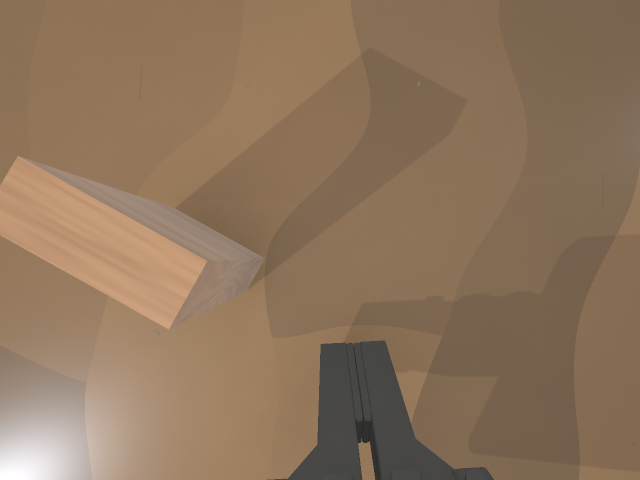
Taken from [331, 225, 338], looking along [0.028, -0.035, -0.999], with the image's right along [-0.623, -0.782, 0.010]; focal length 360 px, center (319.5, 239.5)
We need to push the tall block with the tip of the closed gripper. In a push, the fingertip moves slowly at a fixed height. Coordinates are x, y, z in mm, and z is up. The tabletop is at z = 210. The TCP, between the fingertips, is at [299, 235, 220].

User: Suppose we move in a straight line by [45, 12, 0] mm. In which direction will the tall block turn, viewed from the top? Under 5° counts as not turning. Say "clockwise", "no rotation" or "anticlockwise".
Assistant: no rotation

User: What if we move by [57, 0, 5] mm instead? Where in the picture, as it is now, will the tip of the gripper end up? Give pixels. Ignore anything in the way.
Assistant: [240, 215]
